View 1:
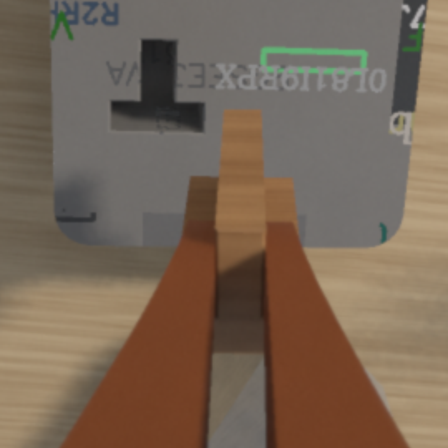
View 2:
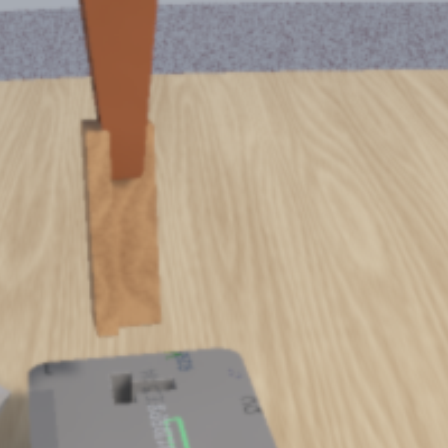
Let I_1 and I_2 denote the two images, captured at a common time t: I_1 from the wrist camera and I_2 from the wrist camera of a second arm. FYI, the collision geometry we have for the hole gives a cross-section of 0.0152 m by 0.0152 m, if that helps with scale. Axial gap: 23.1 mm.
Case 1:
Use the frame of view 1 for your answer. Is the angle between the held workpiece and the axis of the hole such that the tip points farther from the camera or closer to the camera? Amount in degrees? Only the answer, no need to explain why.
farther, 1.4°
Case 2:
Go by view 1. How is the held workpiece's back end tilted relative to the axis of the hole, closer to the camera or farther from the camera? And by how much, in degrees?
closer, 1.4°
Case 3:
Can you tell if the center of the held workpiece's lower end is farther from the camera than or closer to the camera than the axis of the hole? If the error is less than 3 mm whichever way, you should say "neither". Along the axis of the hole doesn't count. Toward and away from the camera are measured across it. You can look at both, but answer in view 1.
farther
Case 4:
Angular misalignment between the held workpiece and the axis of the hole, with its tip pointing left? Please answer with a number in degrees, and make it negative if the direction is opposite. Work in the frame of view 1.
-5.3
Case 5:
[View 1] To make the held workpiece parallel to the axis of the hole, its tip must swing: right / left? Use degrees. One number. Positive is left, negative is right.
5.3
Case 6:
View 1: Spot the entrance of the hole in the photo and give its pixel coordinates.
[157, 87]
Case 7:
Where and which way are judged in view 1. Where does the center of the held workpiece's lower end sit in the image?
[241, 158]
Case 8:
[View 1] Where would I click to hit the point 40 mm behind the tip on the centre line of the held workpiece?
[239, 271]
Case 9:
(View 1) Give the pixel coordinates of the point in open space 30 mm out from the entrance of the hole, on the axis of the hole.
[161, 145]
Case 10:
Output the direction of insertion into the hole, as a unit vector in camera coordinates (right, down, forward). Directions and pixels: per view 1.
[-0.11, -0.39, 0.91]
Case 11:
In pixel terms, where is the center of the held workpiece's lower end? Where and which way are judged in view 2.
[127, 323]
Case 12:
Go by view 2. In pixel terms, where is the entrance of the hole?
[143, 386]
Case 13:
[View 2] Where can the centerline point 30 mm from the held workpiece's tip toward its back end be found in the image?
[120, 194]
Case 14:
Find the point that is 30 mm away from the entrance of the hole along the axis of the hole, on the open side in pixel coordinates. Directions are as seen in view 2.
[138, 273]
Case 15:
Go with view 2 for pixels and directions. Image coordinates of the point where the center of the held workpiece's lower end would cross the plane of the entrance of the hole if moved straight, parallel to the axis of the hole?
[131, 411]
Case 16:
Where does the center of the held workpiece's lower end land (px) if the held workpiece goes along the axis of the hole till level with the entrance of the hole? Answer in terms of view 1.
[229, 113]
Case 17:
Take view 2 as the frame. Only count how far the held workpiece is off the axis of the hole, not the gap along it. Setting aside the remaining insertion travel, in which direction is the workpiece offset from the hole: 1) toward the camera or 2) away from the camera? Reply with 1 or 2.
1
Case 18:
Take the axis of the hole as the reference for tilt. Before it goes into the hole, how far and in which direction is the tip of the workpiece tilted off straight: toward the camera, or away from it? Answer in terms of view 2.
5.5° toward the camera
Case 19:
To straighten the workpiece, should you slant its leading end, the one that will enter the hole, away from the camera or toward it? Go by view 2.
away
